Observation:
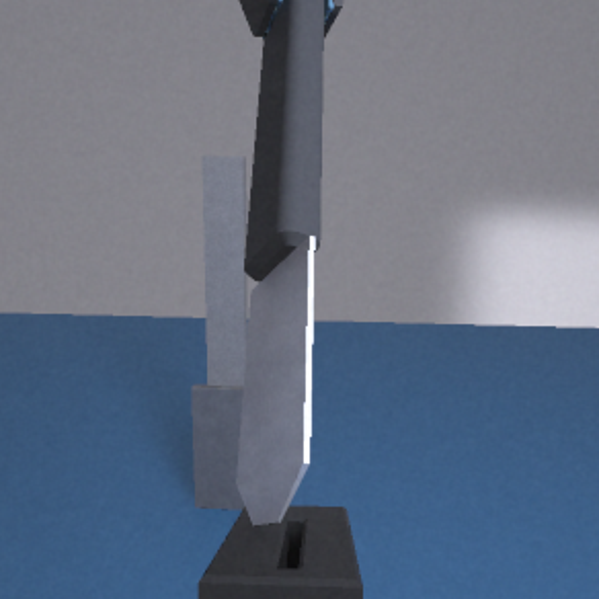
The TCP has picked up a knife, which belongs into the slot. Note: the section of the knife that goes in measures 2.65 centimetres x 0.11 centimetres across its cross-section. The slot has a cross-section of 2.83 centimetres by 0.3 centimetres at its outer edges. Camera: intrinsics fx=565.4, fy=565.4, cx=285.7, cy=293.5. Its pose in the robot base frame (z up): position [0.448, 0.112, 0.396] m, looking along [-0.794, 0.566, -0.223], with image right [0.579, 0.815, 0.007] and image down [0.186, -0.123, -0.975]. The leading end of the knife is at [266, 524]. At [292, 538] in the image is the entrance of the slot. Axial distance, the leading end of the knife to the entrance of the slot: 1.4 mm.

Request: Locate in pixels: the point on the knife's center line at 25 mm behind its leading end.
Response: [273, 379]

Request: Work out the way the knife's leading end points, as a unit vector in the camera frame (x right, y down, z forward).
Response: [-0.04, 0.89, -0.46]

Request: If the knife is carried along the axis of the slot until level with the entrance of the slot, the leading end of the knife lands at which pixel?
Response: [266, 532]

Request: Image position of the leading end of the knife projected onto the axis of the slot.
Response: [292, 529]

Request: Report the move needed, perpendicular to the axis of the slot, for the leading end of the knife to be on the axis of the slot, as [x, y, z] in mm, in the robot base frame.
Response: [5.0, 1.7, 1.2]

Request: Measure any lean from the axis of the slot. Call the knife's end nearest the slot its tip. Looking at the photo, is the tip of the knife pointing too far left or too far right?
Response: It's pointing too far left.

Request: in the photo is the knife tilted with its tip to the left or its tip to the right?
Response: left

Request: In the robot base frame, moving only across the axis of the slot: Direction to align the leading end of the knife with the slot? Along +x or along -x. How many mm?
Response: 5.0 mm +x

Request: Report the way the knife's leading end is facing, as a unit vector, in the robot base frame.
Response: [0.50, -0.40, -0.77]

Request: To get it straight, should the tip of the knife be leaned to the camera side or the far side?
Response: Lean it 18° to the far side.

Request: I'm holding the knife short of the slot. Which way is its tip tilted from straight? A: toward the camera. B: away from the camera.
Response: A

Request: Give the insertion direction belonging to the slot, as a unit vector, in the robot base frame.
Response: [0.30, -0.22, -0.93]

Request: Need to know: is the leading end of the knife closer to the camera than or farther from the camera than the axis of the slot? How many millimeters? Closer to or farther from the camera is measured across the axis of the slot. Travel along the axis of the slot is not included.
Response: 3.4 mm farther

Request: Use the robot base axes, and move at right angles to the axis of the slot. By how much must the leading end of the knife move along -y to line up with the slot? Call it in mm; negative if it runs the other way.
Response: -1.7

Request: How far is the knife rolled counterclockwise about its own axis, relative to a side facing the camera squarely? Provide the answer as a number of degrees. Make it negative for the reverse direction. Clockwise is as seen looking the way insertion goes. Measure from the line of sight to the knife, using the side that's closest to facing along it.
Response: 25

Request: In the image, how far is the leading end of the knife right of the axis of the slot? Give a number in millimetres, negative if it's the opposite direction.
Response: -4.2

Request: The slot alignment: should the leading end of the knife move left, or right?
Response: right

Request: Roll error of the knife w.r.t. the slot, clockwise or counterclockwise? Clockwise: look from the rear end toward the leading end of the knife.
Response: counterclockwise

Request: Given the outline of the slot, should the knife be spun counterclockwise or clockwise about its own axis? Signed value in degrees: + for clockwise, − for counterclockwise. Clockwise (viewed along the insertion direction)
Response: 30
